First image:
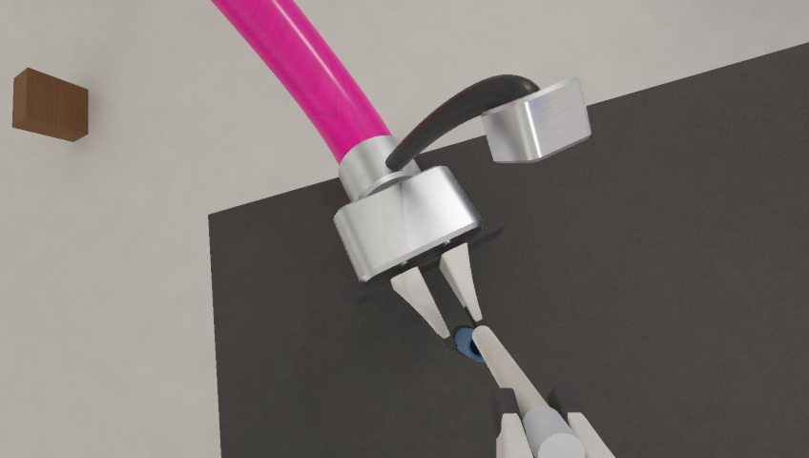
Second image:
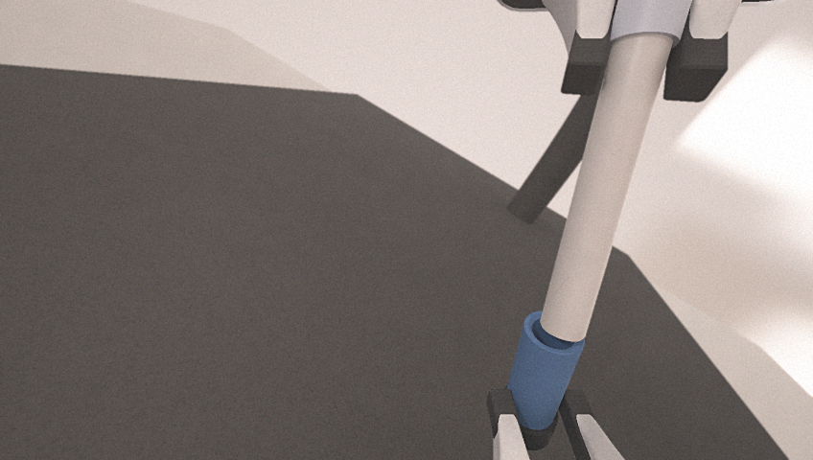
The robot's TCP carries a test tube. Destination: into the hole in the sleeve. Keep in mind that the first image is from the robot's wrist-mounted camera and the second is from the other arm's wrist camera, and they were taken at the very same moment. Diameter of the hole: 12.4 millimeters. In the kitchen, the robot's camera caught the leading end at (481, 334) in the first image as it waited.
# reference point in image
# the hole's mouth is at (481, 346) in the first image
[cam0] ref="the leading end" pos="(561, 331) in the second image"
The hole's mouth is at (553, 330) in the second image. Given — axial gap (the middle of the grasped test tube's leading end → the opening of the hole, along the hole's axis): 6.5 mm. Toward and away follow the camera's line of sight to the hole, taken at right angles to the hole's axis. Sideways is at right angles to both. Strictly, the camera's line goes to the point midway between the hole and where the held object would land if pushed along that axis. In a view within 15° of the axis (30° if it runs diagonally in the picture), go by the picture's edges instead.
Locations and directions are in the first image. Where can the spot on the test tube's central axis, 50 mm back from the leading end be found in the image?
(515, 385)

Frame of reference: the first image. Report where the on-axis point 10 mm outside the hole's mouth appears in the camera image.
(486, 347)

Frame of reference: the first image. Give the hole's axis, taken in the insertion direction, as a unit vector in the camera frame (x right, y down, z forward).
[-0.02, 0.27, 0.96]

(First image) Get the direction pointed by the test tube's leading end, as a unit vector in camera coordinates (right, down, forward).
[-0.02, -0.07, 1.00]

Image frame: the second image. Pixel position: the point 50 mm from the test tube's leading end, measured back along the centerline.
(612, 147)

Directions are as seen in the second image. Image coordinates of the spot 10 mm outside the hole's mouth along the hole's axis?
(561, 305)

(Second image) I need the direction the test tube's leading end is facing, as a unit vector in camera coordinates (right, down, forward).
[-0.15, 0.97, 0.21]

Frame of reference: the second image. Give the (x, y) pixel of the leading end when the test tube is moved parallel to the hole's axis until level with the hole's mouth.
(555, 347)

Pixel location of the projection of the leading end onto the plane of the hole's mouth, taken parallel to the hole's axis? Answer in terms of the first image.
(478, 334)

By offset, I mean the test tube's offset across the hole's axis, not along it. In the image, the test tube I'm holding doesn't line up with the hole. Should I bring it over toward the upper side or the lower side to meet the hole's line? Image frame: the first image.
lower

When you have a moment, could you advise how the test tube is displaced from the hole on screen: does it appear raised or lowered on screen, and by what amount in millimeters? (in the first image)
Raised, 6 mm

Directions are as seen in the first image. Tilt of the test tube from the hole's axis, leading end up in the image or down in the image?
Up

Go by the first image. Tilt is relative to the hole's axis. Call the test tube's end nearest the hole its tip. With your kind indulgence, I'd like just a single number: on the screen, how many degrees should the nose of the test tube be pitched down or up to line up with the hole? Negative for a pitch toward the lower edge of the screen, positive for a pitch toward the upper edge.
-19°

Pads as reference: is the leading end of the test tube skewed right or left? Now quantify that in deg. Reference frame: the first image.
Left, 1 degree

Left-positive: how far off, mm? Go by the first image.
1 mm

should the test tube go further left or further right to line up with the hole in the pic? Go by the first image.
further right

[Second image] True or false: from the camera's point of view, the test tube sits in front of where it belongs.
True

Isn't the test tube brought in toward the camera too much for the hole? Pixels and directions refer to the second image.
Yes
